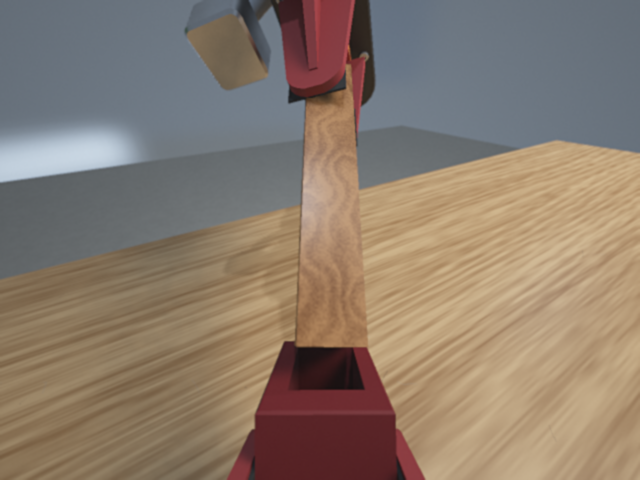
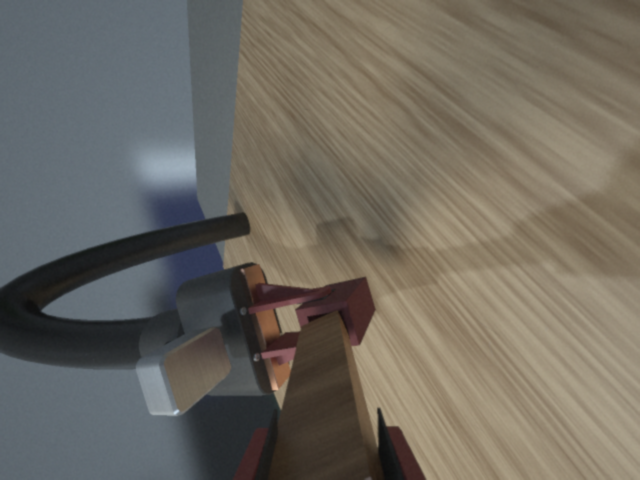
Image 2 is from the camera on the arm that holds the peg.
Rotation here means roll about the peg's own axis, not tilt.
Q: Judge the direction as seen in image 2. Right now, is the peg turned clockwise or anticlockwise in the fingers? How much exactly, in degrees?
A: 22° anticlockwise
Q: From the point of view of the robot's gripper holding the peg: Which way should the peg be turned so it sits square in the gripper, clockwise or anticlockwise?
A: clockwise
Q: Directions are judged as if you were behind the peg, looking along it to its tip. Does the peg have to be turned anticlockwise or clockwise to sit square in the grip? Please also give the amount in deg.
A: 22° clockwise
